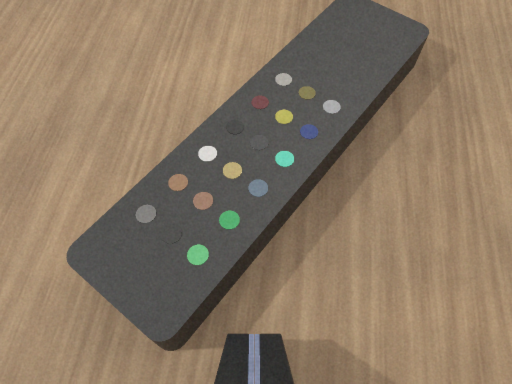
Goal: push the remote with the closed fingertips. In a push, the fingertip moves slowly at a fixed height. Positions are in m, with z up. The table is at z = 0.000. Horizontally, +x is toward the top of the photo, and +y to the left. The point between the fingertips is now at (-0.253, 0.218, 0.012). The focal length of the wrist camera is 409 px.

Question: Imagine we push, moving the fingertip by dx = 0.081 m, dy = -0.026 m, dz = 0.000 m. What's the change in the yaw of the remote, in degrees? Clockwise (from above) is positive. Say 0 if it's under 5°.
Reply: 0

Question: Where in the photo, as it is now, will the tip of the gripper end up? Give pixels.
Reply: (319, 139)

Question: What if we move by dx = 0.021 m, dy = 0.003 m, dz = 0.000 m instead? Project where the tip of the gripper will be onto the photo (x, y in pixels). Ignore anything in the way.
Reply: (245, 285)
